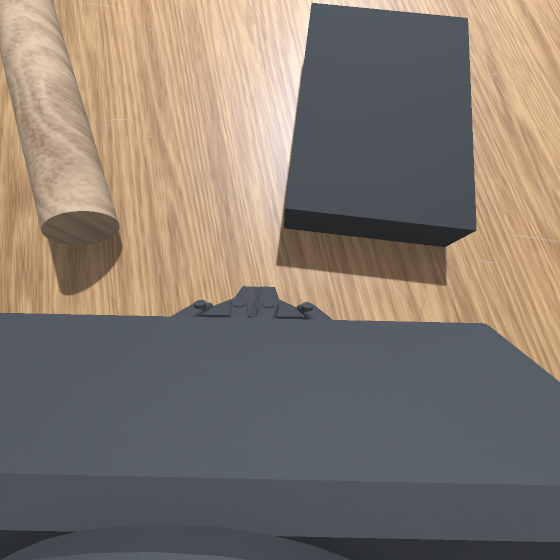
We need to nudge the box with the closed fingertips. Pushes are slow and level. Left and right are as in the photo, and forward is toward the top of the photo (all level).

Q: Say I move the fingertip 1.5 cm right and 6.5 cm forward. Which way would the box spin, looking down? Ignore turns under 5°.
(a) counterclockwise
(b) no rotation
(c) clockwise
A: c
